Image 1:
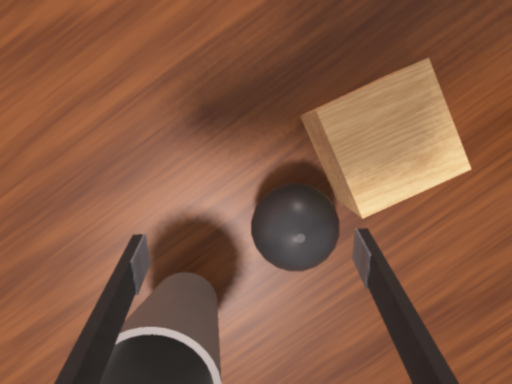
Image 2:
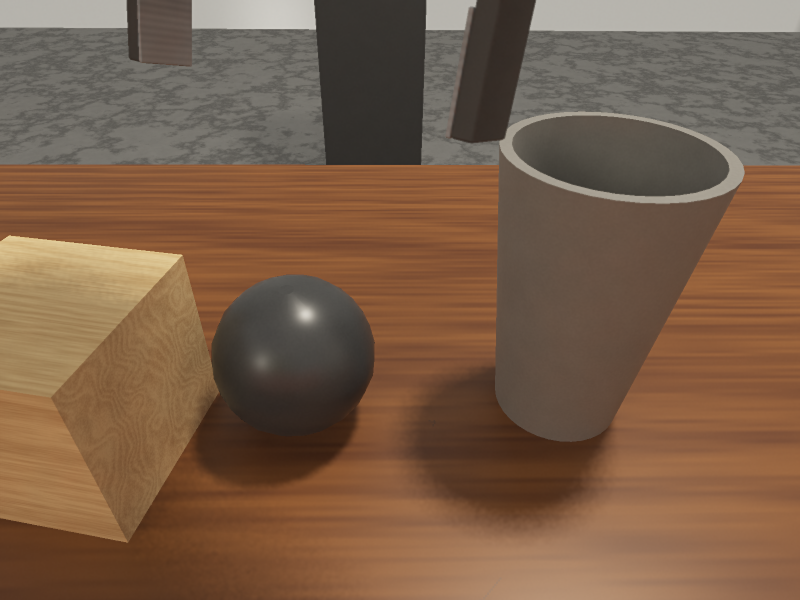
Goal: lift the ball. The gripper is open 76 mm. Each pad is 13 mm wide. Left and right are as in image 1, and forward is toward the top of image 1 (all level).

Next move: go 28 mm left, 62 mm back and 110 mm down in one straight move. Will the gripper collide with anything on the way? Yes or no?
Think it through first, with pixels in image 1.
Path of the gripper's tip: [251, 246] to [208, 290]
Height above the table: 122 mm to 12 mm
After 64 mm, a finger hits the cup at [132, 330].
Answer: Yes
